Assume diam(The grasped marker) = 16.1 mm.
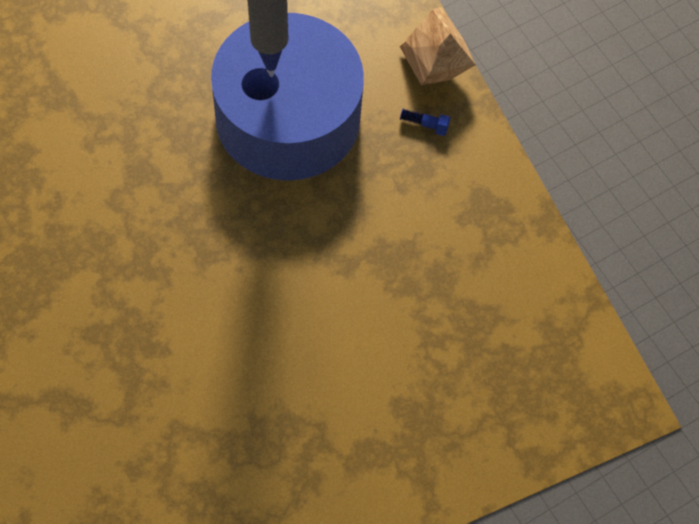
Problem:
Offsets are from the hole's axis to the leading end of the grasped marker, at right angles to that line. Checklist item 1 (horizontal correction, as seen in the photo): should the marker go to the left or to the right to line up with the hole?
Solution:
Left
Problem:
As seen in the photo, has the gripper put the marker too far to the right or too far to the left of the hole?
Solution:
It has put it too far to the right.
